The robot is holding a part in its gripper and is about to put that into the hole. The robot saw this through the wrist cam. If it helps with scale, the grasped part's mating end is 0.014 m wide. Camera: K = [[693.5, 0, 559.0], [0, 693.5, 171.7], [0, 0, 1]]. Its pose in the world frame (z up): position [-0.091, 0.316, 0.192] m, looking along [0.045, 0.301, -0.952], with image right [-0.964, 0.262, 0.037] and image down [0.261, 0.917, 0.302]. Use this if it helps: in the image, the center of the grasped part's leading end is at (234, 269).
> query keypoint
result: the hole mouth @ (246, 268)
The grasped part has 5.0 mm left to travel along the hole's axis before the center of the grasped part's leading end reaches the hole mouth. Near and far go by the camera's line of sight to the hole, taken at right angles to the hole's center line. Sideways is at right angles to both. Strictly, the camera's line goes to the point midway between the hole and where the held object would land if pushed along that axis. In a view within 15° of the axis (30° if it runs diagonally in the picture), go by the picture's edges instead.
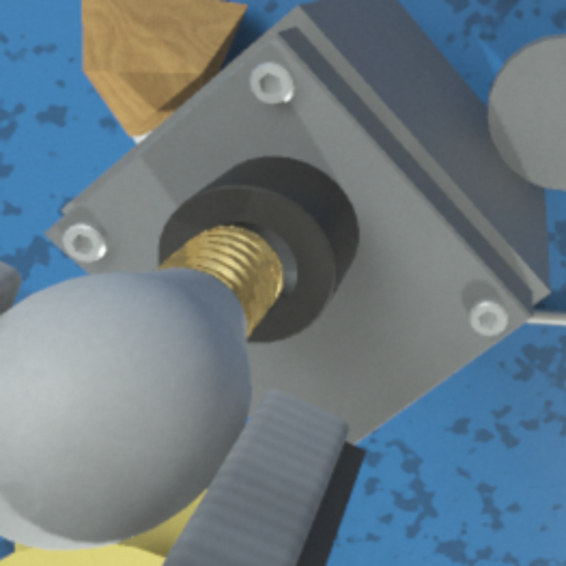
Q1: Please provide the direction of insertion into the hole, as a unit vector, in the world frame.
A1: [0.00, 0.00, -1.00]
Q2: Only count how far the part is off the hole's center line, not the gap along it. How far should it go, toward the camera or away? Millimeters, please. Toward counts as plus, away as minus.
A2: -2.0 mm
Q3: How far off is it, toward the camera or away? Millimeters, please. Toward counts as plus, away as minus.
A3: +2.0 mm
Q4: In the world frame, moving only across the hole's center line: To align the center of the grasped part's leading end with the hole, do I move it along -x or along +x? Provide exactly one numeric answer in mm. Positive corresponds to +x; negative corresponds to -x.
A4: +1.1
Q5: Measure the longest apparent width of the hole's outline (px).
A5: 104
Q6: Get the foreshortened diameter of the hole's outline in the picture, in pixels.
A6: 88
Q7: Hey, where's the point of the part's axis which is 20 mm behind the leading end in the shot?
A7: (161, 348)
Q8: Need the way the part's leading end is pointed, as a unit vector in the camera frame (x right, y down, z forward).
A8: [-0.04, -0.30, 0.95]
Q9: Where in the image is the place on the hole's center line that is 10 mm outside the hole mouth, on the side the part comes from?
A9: (217, 300)
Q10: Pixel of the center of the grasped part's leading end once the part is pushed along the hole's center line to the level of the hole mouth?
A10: (248, 254)
